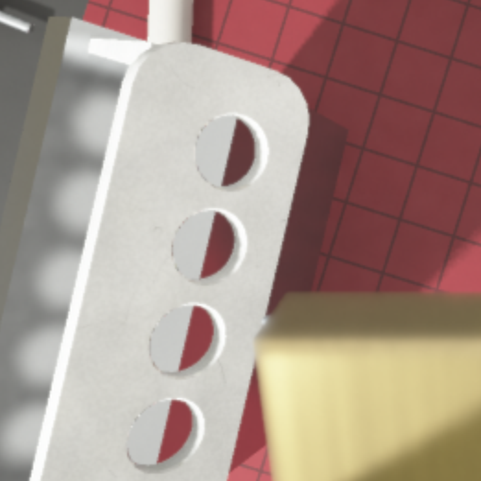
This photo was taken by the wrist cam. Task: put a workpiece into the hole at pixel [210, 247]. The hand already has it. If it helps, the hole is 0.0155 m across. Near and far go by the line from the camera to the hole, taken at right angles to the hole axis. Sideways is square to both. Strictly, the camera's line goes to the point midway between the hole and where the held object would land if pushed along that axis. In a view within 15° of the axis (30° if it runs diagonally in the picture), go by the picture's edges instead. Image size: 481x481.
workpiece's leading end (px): (265, 319)
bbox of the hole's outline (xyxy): [173, 210, 244, 283]
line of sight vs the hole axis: 29°
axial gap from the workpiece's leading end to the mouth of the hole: 21.9 mm
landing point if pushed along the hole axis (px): (209, 295)
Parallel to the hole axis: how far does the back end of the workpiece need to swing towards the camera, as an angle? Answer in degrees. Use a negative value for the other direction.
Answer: 2
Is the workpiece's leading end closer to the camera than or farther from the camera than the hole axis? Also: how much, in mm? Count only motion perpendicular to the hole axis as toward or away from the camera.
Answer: 4.7 mm farther
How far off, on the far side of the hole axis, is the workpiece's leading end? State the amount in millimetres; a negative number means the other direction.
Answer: 4.7
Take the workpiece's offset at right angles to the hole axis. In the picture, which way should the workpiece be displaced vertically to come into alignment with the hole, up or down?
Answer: Up
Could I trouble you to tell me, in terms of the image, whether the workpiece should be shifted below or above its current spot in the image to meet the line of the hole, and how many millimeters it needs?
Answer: Above, 9.3 mm
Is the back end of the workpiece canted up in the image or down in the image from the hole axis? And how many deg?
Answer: 3° down
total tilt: 4°
